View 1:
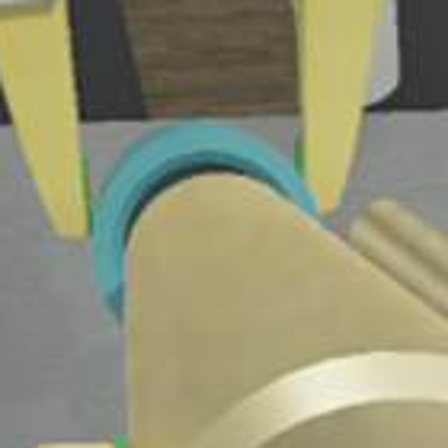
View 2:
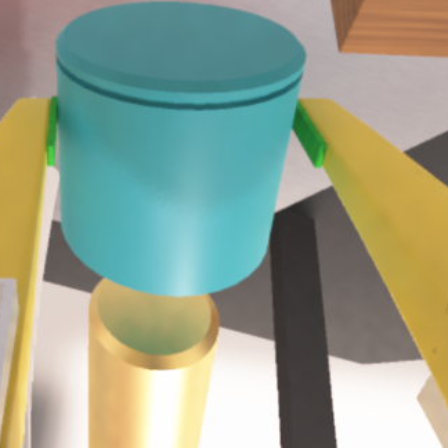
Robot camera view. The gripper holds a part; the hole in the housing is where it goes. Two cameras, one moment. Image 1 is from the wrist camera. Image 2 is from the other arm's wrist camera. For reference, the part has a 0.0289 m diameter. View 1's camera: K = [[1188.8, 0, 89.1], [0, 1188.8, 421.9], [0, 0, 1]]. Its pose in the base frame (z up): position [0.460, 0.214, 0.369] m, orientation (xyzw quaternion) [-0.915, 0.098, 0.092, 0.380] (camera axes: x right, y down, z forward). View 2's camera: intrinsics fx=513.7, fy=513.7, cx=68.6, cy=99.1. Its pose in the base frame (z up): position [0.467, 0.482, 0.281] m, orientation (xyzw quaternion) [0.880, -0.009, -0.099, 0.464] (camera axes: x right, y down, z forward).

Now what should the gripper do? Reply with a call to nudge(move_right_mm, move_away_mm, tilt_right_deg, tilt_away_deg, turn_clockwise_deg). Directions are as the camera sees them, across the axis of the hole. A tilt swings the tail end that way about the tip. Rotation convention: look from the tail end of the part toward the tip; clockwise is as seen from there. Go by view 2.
nudge(0.1, 0.5, 0, 0, 0)
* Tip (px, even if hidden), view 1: [216, 267]
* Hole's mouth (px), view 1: [206, 247]
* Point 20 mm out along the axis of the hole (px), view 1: [215, 265]
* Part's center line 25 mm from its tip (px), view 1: [231, 295]
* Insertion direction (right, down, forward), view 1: [0.02, -0.28, 0.96]
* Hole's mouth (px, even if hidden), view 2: [161, 216]
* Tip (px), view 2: [153, 305]
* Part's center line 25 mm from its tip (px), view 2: [147, 378]
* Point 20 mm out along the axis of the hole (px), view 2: [155, 288]
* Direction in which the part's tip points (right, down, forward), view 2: [-0.01, -0.89, -0.45]
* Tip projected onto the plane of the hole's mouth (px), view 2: [160, 218]
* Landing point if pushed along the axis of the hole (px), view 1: [205, 245]
